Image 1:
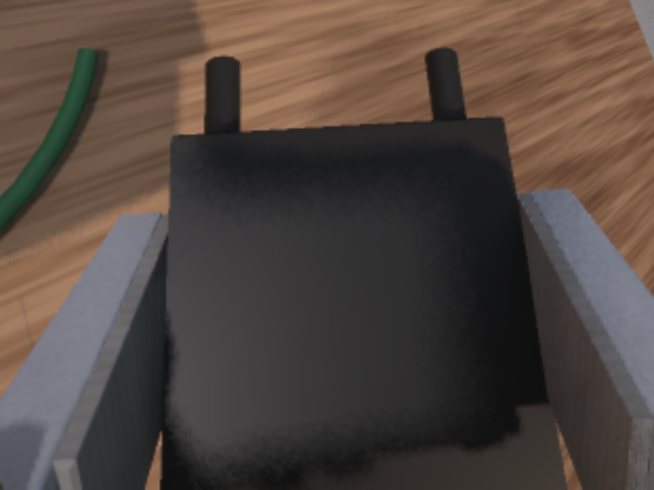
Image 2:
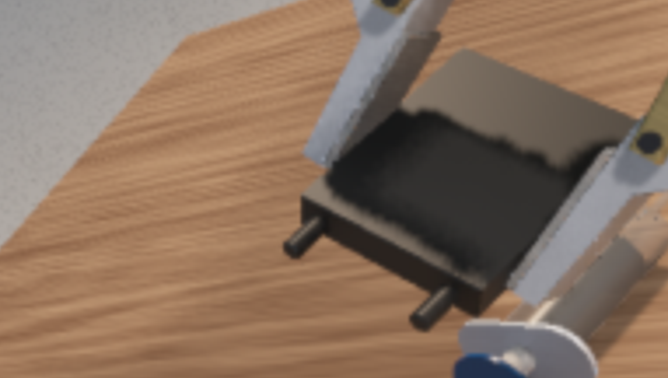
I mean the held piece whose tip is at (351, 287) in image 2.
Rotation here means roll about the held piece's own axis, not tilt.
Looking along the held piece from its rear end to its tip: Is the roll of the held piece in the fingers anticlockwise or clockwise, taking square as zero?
clockwise
